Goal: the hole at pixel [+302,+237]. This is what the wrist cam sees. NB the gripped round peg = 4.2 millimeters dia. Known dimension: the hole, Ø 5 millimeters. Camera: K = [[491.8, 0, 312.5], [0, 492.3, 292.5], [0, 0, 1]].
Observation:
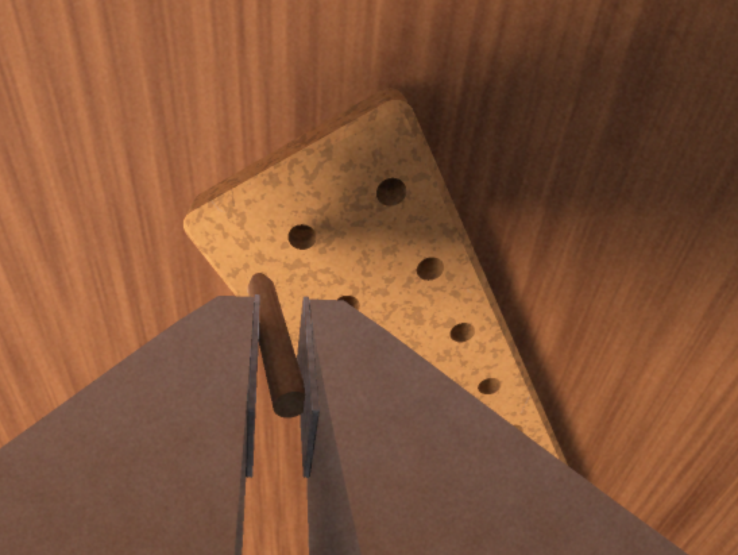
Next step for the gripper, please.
Tilt the gripped round peg's rear end 13 deg left, pivoting on its tip. Move the gripped round peg 6.3 mm right and 2.1 mm toward the camera. Then push it straight in.
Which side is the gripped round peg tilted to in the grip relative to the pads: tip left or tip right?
Left
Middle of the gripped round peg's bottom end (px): (258, 279)
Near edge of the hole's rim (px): (303, 224)
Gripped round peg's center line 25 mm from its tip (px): (288, 393)
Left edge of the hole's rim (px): (287, 235)
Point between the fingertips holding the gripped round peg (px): (279, 327)
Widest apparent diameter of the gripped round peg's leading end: 16 px
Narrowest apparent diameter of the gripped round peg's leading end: 13 px
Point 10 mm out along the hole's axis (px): (300, 267)
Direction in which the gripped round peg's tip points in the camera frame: [-0.23, -0.55, 0.80]
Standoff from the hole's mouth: 11.7 mm
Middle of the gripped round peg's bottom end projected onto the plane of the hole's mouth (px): (265, 243)
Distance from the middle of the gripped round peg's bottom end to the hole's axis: 6.7 mm
